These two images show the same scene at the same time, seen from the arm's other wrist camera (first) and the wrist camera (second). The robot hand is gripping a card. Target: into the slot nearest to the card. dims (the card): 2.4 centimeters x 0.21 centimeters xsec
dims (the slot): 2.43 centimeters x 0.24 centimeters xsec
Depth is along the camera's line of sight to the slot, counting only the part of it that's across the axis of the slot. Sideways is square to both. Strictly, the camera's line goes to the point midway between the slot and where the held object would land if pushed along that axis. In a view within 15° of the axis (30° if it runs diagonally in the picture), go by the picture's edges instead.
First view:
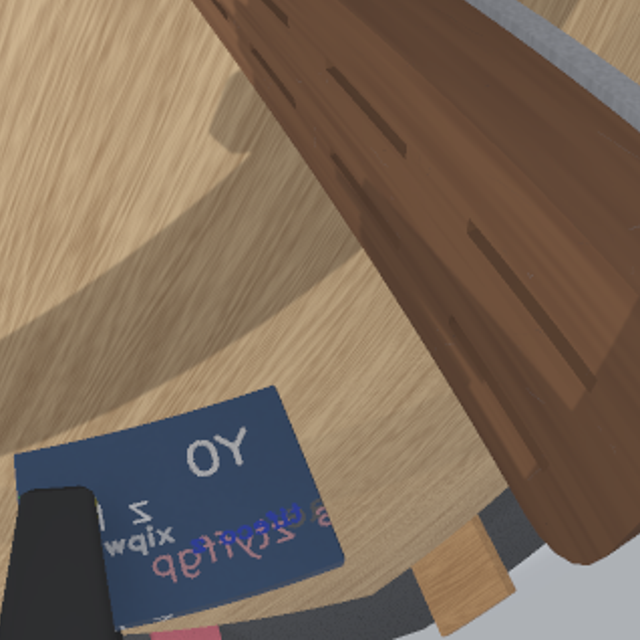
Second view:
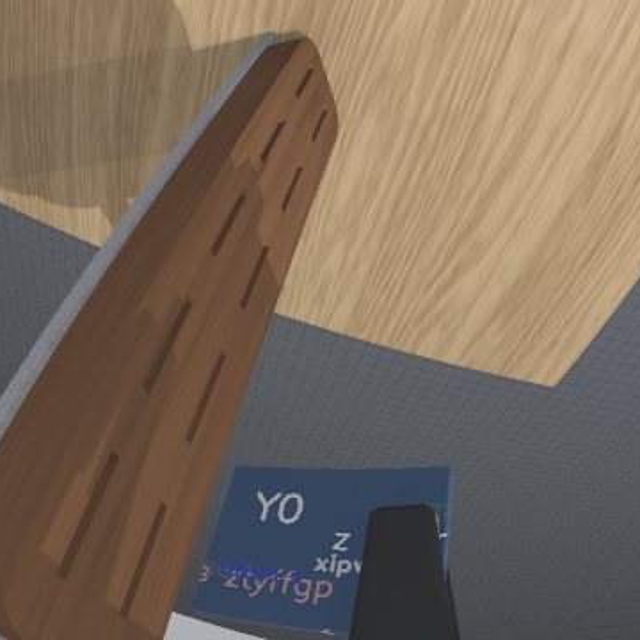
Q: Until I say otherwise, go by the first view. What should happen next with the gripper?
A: It's lined up and straight, so push it straight in.
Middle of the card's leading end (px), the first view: x=308, y=470
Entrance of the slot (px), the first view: x=496, y=389
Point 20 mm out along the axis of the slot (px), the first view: x=342, y=458
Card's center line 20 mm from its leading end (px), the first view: x=130, y=523
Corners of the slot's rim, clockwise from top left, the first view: x=450, y=313, x=549, y=464, x=543, y=473, x=448, y=324
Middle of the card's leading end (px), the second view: x=216, y=537
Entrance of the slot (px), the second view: x=88, y=514
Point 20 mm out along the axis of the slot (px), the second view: x=192, y=534
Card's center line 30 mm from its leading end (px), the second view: x=430, y=549
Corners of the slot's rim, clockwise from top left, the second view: x=111, y=450, x=119, y=458, x=66, y=580, x=56, y=574
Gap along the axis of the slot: 23.9 mm
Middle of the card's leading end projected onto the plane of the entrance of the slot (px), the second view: x=89, y=513
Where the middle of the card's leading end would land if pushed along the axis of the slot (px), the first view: x=496, y=389
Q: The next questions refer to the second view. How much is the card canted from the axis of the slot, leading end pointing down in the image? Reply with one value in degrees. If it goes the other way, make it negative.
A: 0
